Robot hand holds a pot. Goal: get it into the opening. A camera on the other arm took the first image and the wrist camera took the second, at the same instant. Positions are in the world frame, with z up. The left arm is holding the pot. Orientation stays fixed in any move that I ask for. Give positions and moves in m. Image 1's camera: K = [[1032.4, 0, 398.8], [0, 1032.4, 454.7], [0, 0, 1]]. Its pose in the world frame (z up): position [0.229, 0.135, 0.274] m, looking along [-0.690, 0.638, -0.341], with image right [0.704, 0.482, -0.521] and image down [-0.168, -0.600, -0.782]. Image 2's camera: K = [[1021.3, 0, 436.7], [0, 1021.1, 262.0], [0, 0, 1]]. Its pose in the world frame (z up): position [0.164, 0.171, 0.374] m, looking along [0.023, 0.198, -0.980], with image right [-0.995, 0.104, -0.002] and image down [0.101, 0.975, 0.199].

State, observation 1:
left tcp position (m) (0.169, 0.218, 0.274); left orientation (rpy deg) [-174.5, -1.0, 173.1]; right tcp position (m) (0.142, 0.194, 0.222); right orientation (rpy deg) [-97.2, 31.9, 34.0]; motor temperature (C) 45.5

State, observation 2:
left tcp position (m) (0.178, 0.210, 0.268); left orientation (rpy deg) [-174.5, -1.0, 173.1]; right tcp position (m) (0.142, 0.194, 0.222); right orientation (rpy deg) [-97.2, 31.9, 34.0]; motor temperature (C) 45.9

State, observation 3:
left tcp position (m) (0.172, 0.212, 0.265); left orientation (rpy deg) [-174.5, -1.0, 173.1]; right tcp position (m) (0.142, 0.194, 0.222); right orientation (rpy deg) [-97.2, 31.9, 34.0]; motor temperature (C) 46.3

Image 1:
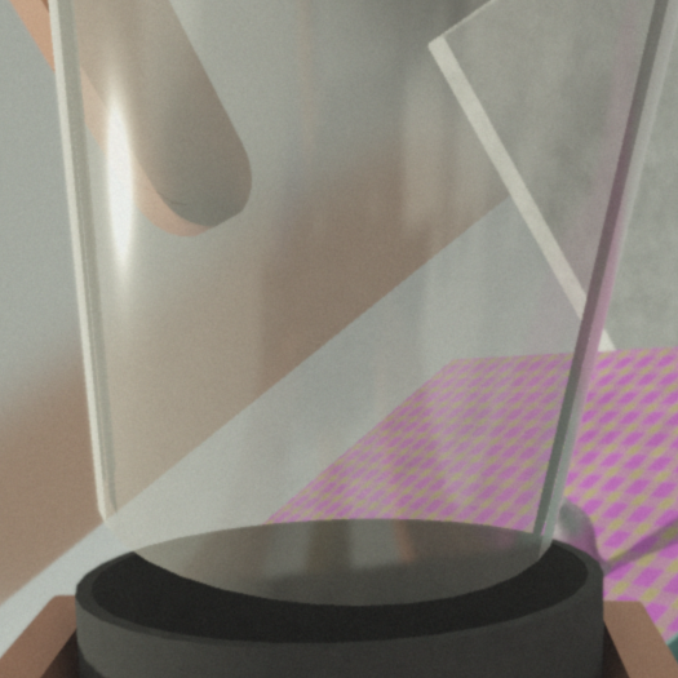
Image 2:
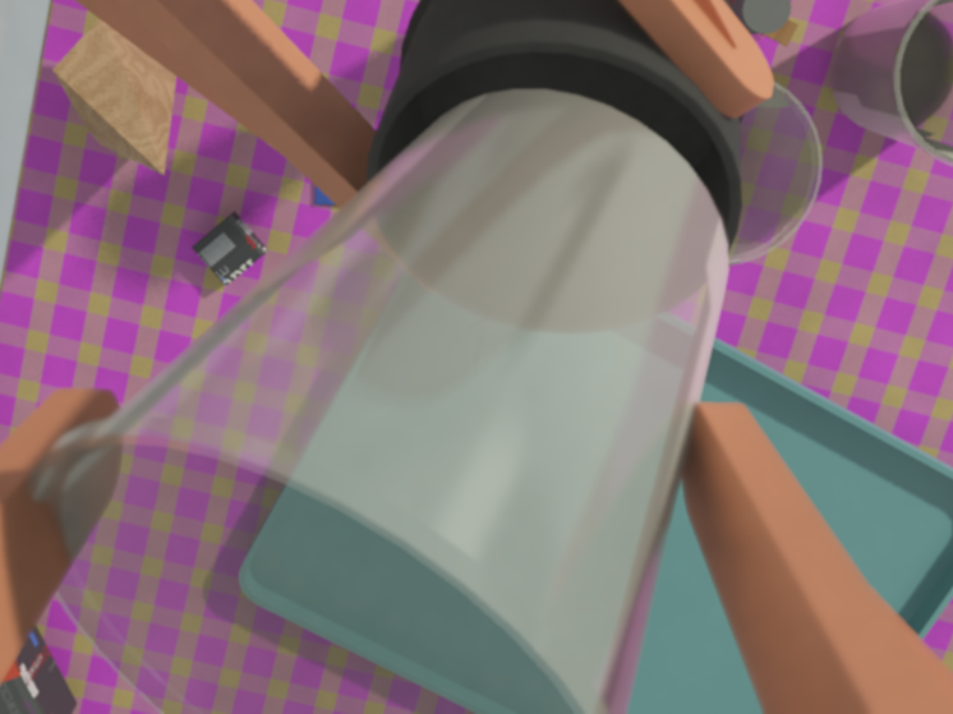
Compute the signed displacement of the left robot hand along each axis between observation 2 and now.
(-0.006, 0.002, -0.003)

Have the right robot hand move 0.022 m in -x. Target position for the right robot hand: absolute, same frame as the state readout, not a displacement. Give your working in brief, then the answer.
Now at (0.142, 0.194, 0.222)
Move by (-0.022, 0.000, 0.000)
x: 0.142 - 0.022 = 0.120
y: 0.194 + 0.000 = 0.194
z: 0.222 + 0.000 = 0.222
Final answer: (0.120, 0.194, 0.222)

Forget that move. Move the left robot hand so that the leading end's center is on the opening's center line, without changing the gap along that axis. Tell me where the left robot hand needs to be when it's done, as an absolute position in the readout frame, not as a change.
(0.174, 0.211, 0.265)
